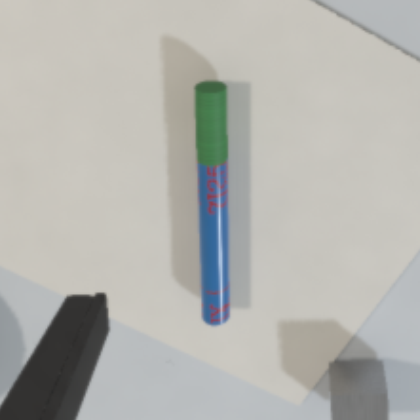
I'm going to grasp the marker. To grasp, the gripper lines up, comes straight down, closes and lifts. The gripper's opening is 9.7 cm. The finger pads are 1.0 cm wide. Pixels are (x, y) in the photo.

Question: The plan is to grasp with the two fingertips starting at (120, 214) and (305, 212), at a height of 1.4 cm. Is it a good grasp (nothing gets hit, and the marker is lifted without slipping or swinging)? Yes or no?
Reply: No
